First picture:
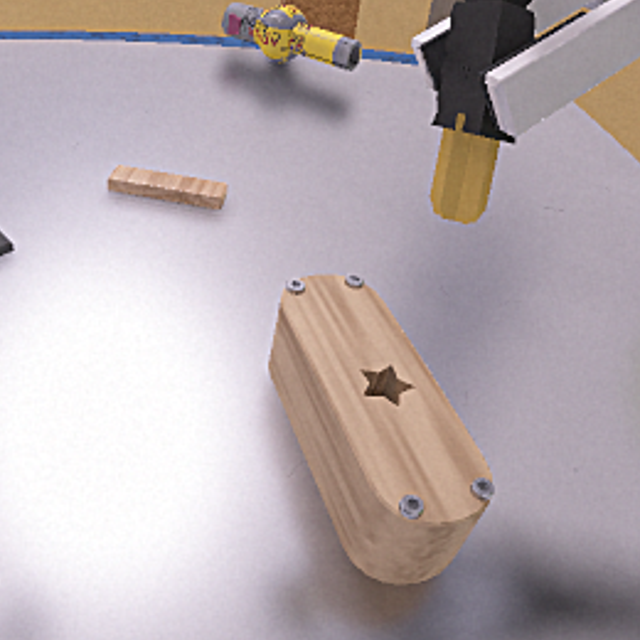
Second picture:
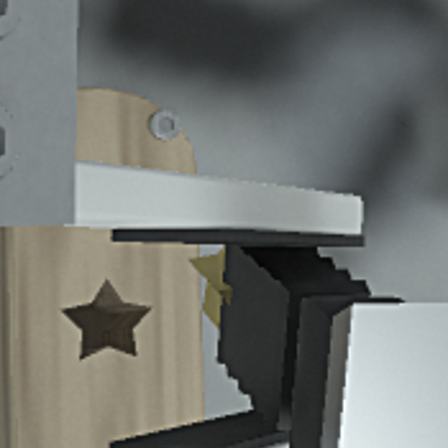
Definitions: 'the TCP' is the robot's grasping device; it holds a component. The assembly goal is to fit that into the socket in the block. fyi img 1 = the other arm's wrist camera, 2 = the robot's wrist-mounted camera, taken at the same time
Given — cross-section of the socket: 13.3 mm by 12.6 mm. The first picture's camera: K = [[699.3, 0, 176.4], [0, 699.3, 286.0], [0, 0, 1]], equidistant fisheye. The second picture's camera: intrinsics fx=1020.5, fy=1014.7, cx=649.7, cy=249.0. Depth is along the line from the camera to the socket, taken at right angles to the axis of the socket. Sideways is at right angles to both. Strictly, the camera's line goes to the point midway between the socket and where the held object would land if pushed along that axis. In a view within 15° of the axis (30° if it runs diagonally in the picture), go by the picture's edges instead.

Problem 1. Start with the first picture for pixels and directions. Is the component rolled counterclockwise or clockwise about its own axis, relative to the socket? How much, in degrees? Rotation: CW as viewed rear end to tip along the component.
0°
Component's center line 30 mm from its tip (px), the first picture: (486, 53)
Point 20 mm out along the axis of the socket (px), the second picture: (154, 314)
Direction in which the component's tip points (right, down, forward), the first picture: [-0.14, 0.95, 0.29]
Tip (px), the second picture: (227, 268)
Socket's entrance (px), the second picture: (108, 322)
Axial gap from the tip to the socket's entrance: 45 mm
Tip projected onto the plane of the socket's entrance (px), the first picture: (393, 397)
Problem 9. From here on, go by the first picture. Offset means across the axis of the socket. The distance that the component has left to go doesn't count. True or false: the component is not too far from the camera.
True
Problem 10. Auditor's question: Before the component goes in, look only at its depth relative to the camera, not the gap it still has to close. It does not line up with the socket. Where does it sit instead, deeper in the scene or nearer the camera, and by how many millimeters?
Nearer the camera, 3 mm
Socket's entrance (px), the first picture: (386, 384)
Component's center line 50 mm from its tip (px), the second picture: (366, 401)
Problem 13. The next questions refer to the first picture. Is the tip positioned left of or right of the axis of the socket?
Right
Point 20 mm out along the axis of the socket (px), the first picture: (410, 314)
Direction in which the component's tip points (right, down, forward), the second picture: [-0.57, -0.21, 0.80]
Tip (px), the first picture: (454, 219)
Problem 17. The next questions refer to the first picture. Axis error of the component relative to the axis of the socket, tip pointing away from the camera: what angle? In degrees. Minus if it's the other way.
-20
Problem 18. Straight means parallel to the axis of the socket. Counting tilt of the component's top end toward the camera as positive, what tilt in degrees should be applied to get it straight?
20°
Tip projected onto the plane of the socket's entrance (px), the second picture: (107, 296)
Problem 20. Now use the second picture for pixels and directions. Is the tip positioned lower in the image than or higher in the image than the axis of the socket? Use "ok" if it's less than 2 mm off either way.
Higher
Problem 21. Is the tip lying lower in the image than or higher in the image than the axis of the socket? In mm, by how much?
Higher, 4 mm
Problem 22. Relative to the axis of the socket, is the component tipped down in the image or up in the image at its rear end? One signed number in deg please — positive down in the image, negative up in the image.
+16
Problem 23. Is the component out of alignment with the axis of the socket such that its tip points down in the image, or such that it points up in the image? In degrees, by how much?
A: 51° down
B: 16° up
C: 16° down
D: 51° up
B
